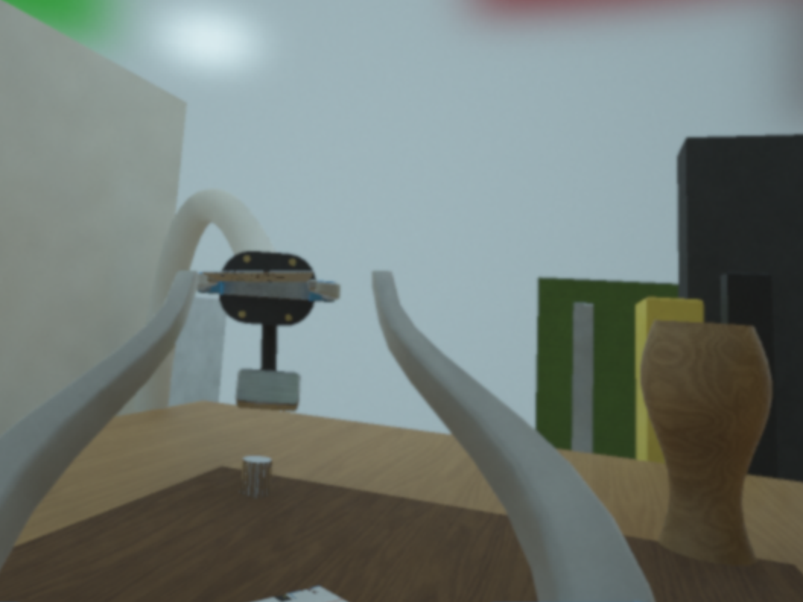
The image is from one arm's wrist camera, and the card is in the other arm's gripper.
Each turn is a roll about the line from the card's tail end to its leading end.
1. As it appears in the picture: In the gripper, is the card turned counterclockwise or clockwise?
counterclockwise
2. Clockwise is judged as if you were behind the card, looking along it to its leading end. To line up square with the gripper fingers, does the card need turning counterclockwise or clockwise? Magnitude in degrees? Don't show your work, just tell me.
counterclockwise, 4 degrees
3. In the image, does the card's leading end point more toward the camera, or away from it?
toward
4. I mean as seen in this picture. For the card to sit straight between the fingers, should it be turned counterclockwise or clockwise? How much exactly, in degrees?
clockwise, 4 degrees
